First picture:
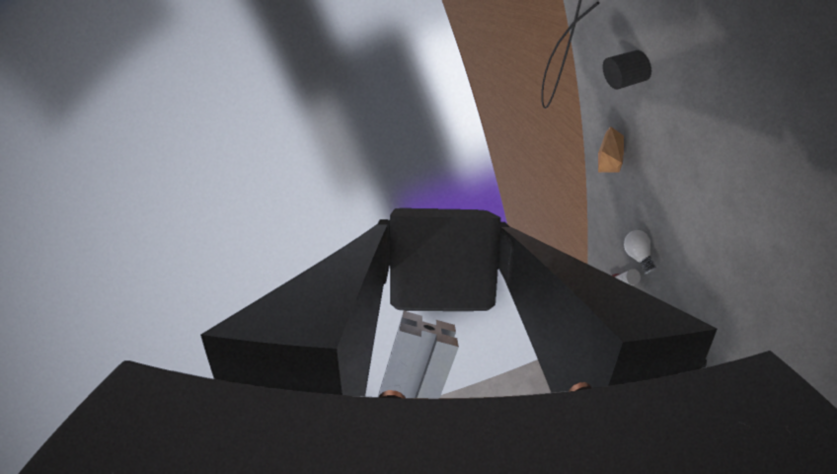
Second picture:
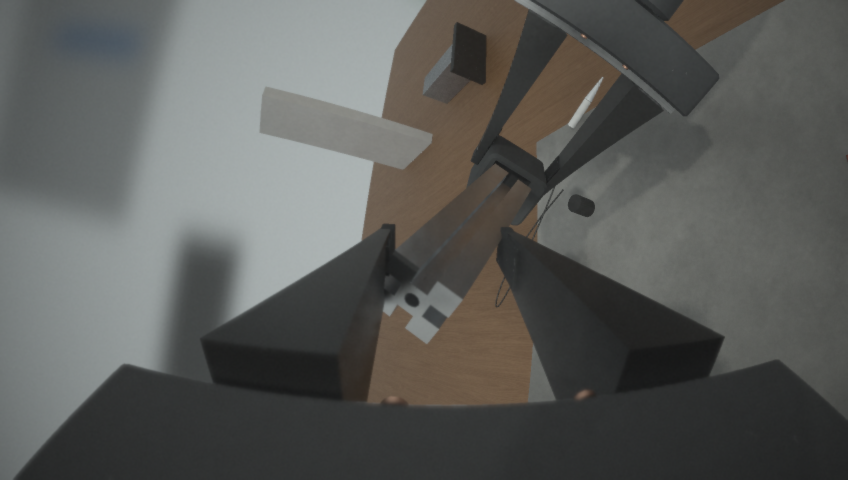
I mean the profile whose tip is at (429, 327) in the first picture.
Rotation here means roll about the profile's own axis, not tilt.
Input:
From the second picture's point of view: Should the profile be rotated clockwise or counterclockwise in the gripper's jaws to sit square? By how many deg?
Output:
Counterclockwise, 26 degrees

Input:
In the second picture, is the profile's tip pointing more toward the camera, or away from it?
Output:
Away

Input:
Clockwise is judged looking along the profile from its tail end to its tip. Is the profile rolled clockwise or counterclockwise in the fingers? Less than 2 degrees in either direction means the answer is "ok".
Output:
Clockwise

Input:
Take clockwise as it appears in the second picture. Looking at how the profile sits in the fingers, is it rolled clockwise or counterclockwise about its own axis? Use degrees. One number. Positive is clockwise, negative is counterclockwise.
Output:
26
